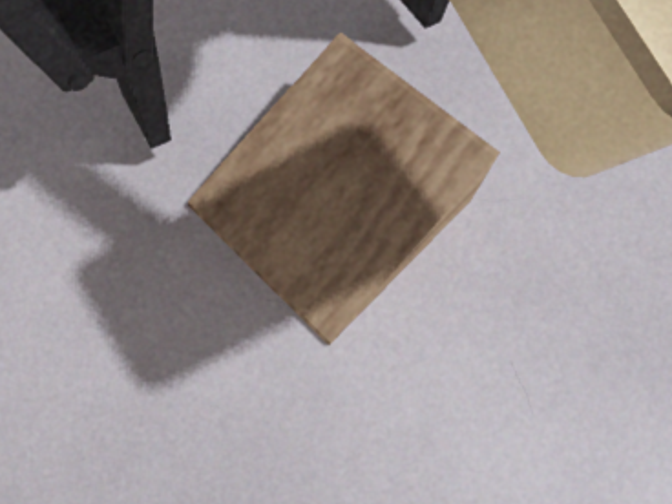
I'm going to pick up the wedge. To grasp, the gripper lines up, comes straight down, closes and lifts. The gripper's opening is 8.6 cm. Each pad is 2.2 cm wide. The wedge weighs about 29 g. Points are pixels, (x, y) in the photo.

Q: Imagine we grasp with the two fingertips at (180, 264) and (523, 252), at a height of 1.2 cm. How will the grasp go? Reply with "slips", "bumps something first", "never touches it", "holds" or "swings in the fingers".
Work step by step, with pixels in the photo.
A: Way in: clear.
The fingers overlap it by 0.9 cm from their tips.
They meet a corner or a slope.
That's too steep for friction to hold.
Answer: slips
